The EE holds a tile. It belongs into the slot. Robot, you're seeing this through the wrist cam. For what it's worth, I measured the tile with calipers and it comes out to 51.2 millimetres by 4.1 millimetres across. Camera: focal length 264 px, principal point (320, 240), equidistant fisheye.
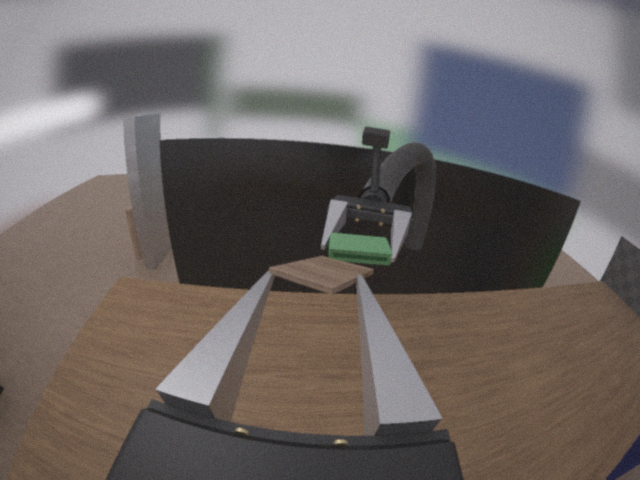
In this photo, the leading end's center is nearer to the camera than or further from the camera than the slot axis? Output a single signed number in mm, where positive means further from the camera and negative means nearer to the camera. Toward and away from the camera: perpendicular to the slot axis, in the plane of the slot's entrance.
-3
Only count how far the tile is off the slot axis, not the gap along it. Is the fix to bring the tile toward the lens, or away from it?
Away from the lens, 3 mm.
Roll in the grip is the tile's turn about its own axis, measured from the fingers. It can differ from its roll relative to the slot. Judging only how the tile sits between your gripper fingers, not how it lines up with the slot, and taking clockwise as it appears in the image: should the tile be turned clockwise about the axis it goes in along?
No
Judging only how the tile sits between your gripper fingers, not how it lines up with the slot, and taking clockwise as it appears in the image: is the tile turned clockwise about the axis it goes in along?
Yes
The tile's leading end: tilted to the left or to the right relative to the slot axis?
Right
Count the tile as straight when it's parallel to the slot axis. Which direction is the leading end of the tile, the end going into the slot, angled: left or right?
right
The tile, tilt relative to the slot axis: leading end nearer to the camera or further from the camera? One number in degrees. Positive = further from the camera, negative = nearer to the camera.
23
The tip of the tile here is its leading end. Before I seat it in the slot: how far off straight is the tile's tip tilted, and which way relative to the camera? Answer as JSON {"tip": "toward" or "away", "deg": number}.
{"tip": "away", "deg": 23}
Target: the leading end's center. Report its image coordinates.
(346, 264)
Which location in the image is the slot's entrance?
(360, 257)
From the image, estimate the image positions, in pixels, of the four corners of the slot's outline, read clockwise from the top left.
(333, 252), (387, 257), (386, 261), (332, 256)
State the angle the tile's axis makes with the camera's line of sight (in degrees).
27°
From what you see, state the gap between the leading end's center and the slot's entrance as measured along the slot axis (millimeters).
16 mm
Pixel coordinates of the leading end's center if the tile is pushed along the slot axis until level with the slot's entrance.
(345, 256)
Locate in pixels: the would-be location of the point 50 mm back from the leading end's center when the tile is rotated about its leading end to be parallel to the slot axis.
(348, 298)
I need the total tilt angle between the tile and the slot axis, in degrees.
34°
